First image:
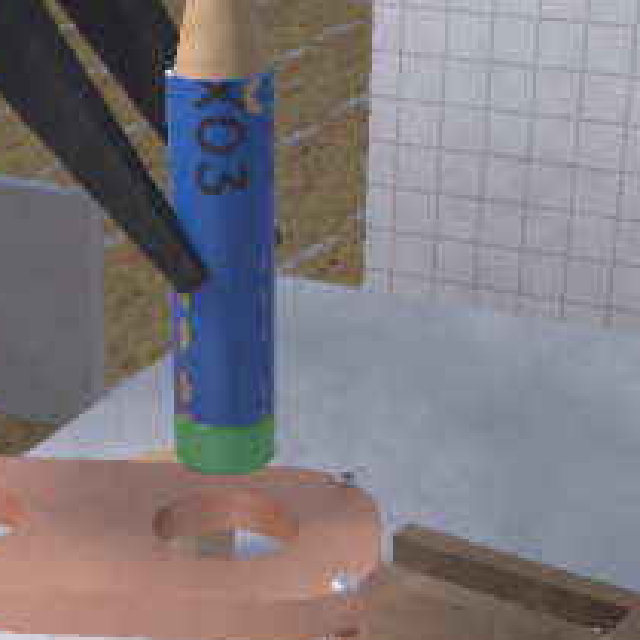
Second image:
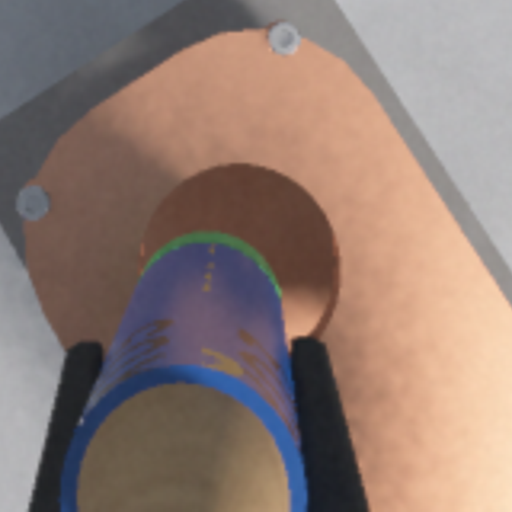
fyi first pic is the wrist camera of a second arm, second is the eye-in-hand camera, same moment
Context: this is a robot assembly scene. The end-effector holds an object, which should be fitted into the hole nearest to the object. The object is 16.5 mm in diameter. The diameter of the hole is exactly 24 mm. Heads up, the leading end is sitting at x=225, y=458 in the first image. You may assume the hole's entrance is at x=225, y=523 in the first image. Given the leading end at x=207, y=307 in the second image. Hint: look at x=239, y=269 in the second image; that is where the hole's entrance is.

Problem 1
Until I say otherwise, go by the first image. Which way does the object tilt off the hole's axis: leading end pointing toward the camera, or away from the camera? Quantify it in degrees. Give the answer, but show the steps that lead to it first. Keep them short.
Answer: Leading end at x=225, y=458
50 mm back along its center line: x=221, y=153
If it were straight, that would be at x=226, y=157
The difference has a component of 4.2 px away from the camera
At about 1.85 px/mm, that's 4.2 / 1.85 = 2.3 mm
Its tail end leans asin(2.3 / 50) = 3° that way, so its leading end points toward the camera
Final answer: 3° toward

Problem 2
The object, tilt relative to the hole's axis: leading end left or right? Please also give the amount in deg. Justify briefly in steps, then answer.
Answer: Leading end at x=225, y=458
50 mm back along its center line: x=221, y=153
If it were straight, that would be at x=226, y=157
The difference has a component of 4.5 px left
At about 6.64 px/mm, that's 4.5 / 6.64 = 0.7 mm
Its tail end leans asin(0.7 / 50) = 1° that way, so its leading end points right
Final answer: 1° right

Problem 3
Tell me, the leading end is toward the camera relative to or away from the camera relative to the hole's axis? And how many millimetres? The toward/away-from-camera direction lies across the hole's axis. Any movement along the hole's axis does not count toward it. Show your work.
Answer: Leading end at x=225, y=458, hole at x=225, y=523
Gap along the axis ≈ 9.5 mm
Pushed straight in, it lands at x=225, y=510
Its miss has a component of 13.3 px away from the camera
Scale that way ≈ 2.82 px/mm
Offset = 13.3 / 2.82 = 4.7 mm
Final answer: 4.7 mm away
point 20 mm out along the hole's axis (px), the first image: x=225, y=410
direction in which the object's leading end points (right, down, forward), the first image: [0.03, 0.92, 0.39]
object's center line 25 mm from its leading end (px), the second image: x=200, y=361
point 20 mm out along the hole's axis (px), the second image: x=244, y=294
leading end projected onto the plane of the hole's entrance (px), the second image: x=207, y=294
